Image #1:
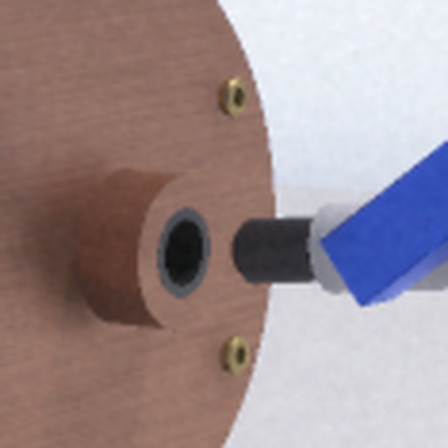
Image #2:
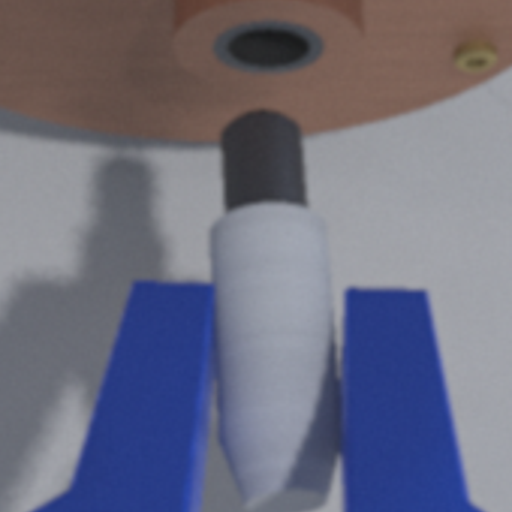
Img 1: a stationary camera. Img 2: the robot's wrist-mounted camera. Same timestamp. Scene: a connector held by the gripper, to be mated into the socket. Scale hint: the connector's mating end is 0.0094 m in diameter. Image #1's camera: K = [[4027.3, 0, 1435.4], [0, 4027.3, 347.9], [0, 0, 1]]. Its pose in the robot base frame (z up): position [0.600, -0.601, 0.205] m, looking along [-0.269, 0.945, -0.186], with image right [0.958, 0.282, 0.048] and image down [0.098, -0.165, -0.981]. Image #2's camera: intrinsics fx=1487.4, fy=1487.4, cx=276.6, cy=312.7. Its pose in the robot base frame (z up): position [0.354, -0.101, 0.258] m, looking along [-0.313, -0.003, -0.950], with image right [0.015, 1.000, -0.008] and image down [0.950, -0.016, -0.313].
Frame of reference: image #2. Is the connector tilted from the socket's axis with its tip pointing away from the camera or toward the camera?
Away
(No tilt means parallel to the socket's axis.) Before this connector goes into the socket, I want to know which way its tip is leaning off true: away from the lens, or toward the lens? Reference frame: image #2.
Away from the lens
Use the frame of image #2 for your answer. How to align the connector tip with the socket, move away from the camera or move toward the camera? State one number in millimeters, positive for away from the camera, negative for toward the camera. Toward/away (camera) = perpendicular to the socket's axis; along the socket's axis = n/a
1
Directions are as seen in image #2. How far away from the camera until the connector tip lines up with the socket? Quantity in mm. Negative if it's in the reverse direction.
1
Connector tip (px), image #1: (243,251)
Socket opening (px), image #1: (183,252)
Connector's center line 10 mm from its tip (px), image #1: (307,249)
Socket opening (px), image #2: (268,47)
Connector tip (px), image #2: (260,124)
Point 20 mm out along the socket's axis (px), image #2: (270,205)
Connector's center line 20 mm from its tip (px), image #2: (271,280)
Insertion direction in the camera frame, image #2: [-0.01, -0.95, 0.31]
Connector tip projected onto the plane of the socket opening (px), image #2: (259,42)
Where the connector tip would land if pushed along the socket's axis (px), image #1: (179,245)
